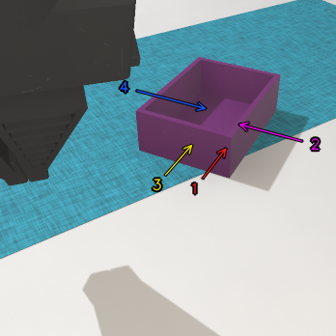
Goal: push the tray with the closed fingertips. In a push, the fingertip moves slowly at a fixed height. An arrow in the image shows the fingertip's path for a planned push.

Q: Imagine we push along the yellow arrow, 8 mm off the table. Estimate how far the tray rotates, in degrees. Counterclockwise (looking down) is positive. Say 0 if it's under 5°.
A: 0
